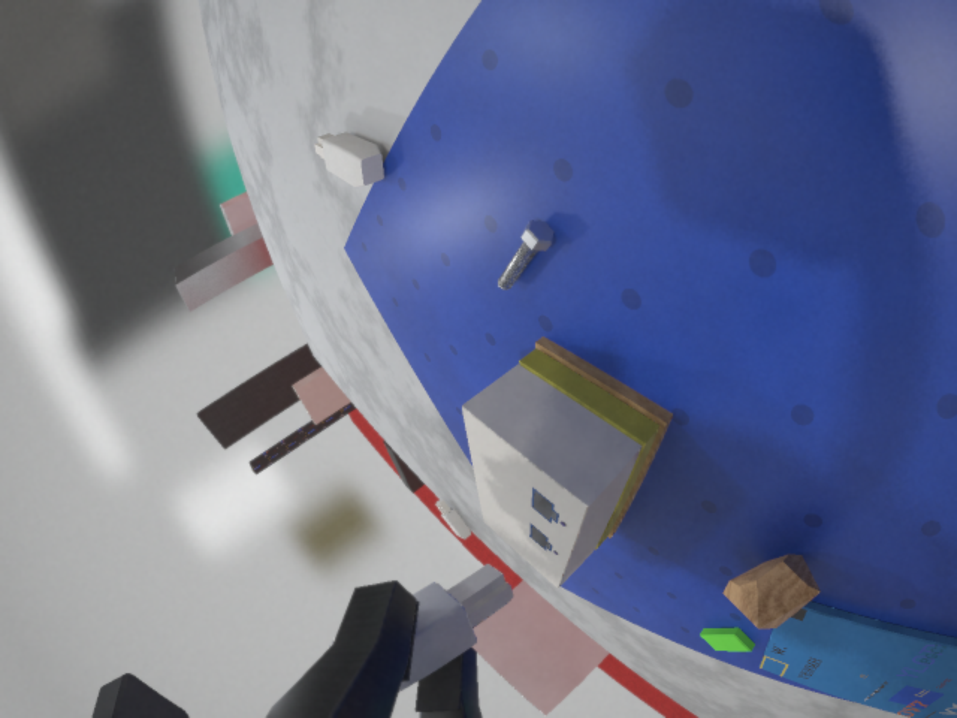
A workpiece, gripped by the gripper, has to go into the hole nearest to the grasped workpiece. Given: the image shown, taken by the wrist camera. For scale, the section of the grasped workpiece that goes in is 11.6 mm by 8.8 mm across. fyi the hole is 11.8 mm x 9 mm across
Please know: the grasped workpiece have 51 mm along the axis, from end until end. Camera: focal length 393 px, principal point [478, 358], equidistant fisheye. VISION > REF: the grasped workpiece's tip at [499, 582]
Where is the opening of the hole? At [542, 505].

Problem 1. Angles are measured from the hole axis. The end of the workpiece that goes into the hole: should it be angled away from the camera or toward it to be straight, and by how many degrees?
Toward the camera, 12°

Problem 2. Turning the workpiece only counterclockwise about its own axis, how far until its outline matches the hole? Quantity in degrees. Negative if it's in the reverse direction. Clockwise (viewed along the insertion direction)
-29

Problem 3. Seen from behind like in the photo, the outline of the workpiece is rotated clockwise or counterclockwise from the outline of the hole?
counterclockwise

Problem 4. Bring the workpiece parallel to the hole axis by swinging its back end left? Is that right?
no

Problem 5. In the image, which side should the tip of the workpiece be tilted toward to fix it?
Left

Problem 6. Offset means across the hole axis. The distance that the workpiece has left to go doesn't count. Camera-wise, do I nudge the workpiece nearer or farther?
nearer

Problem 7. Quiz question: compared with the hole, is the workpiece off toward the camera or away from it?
Away from it
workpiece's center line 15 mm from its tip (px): [456, 611]
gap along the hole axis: 24.3 mm
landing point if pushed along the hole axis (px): [559, 526]
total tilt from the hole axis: 13°
